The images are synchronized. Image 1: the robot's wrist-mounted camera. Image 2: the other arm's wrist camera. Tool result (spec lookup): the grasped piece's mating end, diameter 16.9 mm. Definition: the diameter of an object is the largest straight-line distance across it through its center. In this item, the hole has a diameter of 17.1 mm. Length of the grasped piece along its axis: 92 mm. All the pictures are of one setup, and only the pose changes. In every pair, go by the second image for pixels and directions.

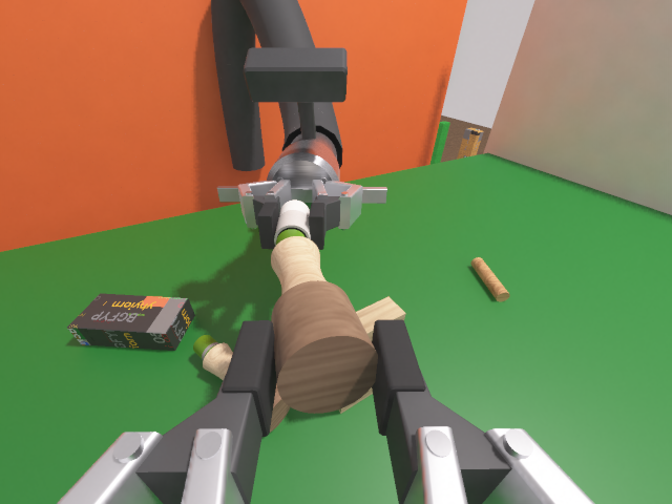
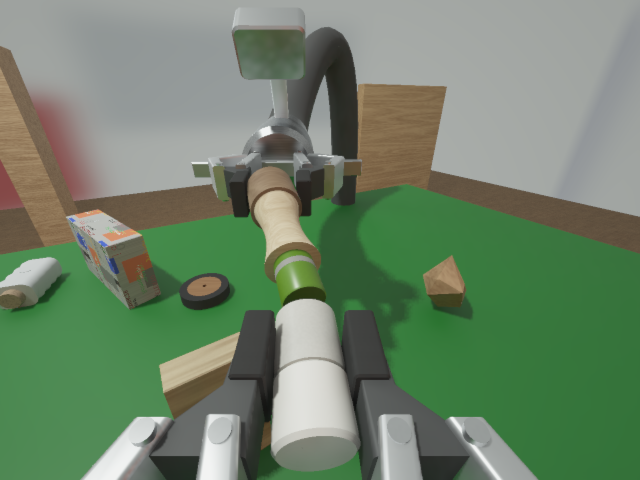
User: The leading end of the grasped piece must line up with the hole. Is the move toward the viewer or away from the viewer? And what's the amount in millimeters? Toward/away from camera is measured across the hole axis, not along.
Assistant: away, 2 mm
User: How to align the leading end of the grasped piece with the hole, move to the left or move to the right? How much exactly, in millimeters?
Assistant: 0 mm
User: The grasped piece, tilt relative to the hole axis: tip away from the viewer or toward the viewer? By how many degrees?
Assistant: away, 6°
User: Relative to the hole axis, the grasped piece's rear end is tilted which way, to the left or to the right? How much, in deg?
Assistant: left, 10°
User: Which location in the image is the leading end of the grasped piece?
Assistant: (304, 302)

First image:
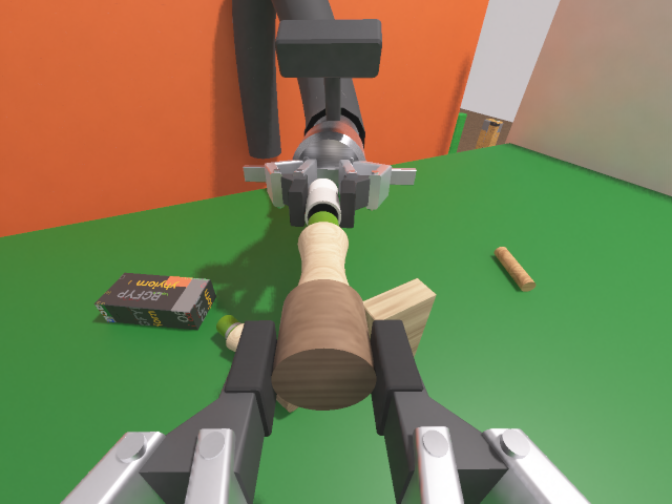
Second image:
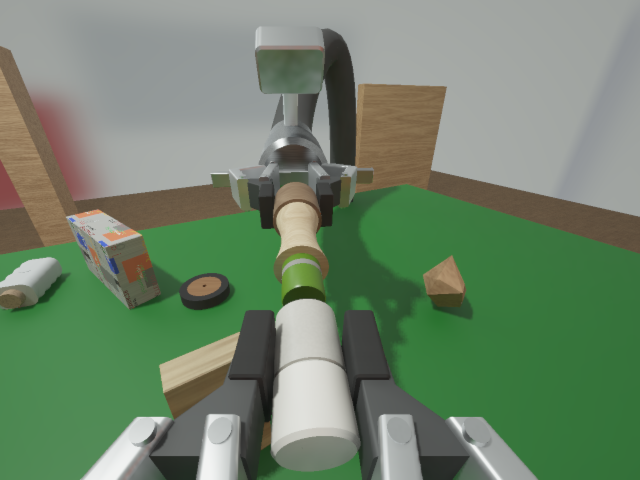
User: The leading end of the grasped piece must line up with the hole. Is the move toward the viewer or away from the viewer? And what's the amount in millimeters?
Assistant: 0 mm
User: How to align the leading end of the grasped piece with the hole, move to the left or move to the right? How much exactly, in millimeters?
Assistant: 0 mm
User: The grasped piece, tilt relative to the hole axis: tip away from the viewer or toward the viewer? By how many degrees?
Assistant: 0°
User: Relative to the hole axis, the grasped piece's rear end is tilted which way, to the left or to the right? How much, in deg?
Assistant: 0°
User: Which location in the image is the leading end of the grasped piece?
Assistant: (304, 302)

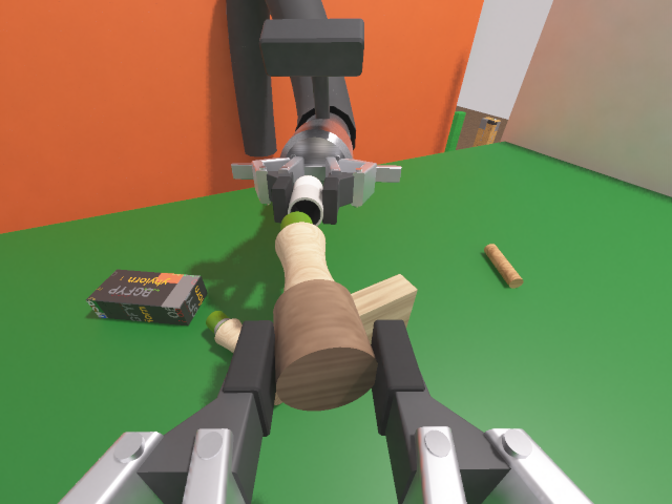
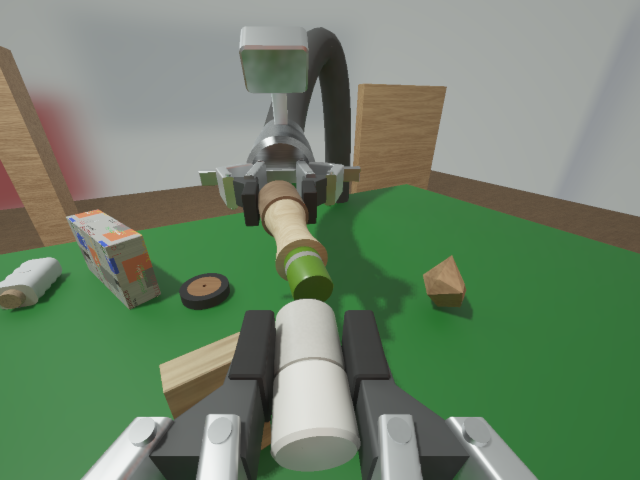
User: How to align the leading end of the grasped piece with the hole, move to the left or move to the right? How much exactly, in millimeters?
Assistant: left, 4 mm
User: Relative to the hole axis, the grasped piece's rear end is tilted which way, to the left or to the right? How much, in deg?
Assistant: left, 10°
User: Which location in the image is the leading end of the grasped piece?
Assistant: (313, 291)

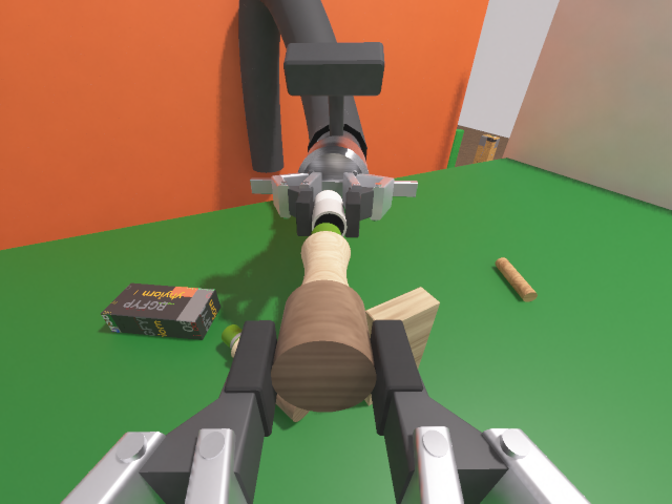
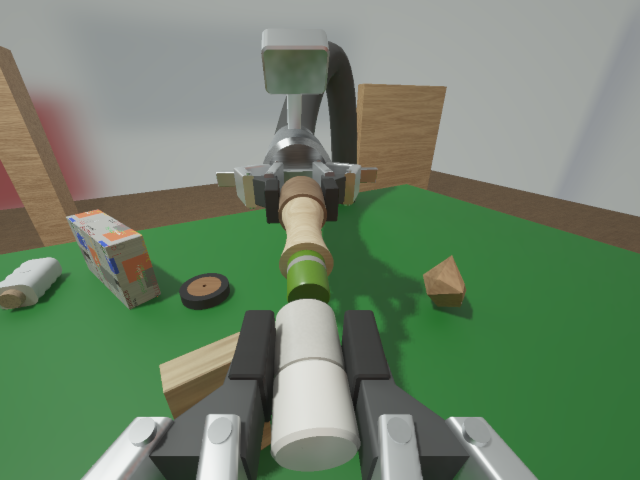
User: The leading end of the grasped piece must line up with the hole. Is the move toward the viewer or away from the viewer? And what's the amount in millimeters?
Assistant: 0 mm
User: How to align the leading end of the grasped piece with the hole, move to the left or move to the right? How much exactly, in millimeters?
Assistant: left, 2 mm
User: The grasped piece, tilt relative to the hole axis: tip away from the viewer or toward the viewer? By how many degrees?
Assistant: away, 2°
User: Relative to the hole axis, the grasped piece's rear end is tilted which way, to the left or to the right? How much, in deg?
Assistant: right, 1°
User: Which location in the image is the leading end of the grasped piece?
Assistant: (308, 298)

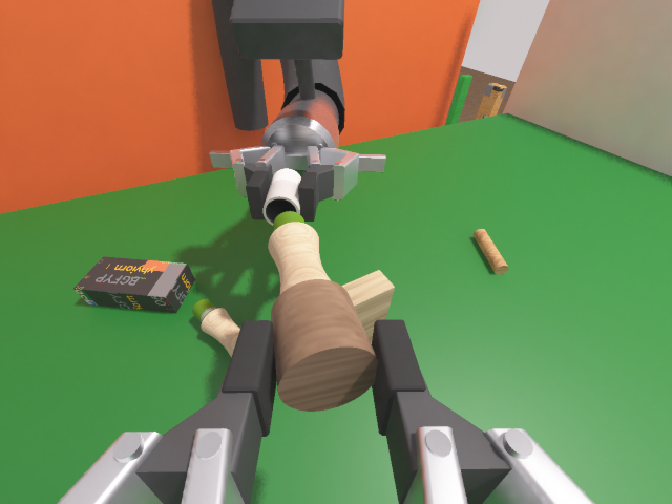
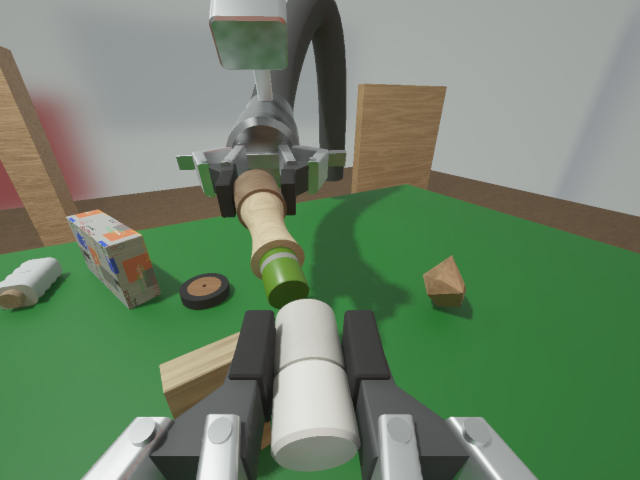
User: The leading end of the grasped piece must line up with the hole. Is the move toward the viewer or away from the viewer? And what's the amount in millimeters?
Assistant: 0 mm
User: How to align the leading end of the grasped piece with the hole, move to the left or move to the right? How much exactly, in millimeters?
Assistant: right, 6 mm
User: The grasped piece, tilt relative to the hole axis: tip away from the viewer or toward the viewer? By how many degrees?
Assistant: away, 6°
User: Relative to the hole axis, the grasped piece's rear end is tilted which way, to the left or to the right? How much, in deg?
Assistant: left, 12°
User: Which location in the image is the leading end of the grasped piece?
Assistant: (289, 295)
